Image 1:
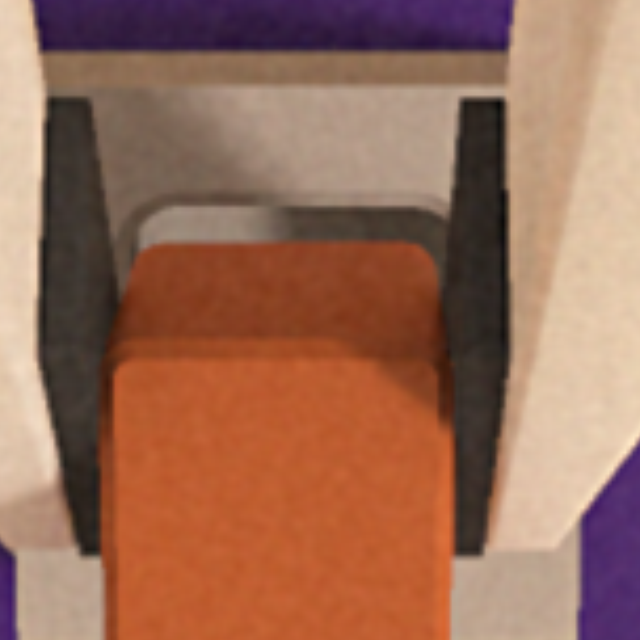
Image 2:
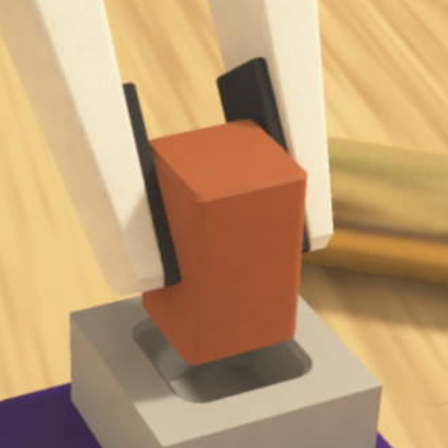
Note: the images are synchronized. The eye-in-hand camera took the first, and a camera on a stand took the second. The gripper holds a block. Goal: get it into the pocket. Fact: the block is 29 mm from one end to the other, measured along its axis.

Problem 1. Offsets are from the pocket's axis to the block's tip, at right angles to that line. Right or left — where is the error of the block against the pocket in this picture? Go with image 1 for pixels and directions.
Left
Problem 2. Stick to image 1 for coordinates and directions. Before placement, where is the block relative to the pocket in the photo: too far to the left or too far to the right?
It's too far to the left.
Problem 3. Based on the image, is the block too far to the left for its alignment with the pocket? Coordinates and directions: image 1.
Yes
